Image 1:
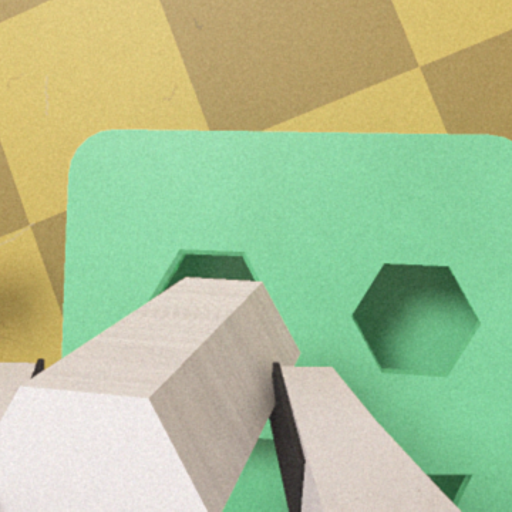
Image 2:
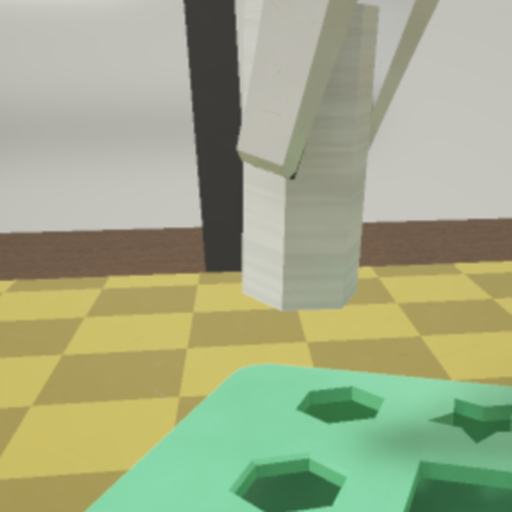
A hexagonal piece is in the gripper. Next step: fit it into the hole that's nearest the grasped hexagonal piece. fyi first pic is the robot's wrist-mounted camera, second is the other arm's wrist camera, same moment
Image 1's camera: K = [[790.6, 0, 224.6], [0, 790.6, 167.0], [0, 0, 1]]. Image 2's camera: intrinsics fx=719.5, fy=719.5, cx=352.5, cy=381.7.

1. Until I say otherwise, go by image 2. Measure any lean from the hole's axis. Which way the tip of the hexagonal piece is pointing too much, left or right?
It points too much to the left.
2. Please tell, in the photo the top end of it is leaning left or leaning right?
right
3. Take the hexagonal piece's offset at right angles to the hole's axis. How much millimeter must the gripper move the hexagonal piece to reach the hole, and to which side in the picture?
3.4 mm to the left
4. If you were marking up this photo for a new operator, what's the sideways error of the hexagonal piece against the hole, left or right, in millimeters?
Right, 3.4 mm
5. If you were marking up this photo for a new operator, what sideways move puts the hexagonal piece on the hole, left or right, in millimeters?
Left, 3.4 mm
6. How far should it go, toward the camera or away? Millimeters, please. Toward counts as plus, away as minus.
+9.6 mm
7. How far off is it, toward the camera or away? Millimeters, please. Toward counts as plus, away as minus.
-9.6 mm
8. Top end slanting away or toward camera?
toward
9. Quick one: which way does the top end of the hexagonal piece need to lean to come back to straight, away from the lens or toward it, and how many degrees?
Away from the lens, 4.0°
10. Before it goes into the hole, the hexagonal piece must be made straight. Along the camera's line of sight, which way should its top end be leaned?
Away from the camera
